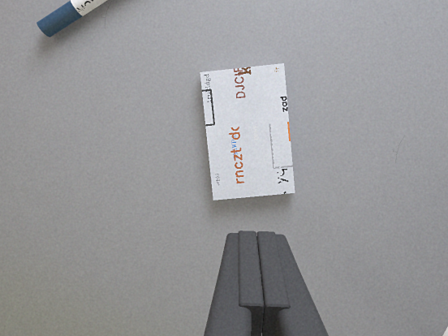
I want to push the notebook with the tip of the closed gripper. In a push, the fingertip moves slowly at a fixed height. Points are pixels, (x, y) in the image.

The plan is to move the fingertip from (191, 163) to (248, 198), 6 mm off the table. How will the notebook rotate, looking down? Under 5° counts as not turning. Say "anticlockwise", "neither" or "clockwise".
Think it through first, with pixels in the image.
In the image, it goes mostly right.
The center of mass is at (247, 133).
The push's line passes below the center of mass.
Pushing right, below the center of mass, turns it counterclockwise.
Answer: anticlockwise
